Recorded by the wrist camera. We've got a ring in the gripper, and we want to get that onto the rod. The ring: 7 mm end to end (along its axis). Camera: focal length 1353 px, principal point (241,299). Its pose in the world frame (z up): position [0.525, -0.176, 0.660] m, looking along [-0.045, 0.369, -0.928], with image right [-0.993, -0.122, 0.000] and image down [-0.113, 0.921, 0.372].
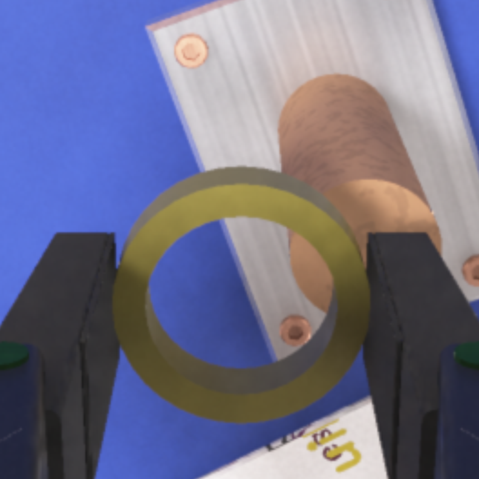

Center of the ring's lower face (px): (241,284)
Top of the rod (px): (365,252)
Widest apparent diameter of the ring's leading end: 247 px
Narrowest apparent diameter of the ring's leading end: 229 px
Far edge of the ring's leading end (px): (257,394)
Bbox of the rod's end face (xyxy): [290, 179, 441, 322]
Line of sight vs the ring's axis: 21°
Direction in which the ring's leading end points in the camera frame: [-0.01, -0.37, 0.93]
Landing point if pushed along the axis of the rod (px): (241,249)
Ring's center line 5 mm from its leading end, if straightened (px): (241,301)
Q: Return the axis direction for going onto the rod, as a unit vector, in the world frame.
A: [0.00, 0.00, -1.00]
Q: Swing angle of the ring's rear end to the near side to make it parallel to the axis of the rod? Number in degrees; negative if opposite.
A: 0
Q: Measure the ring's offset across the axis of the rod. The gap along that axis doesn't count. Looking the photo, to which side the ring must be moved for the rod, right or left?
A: Right
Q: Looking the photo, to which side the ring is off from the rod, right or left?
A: Left
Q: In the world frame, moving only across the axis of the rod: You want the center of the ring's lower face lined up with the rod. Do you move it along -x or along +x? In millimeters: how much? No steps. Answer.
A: -x, 14.6 mm
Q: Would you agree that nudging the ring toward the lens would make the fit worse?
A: Yes
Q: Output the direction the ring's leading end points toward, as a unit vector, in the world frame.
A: [0.01, 0.00, -1.00]
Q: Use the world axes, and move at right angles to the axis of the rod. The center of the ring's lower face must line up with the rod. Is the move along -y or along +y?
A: -y
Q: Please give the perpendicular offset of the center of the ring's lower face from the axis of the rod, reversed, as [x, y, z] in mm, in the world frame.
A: [-14.6, -1.3, 0.0]
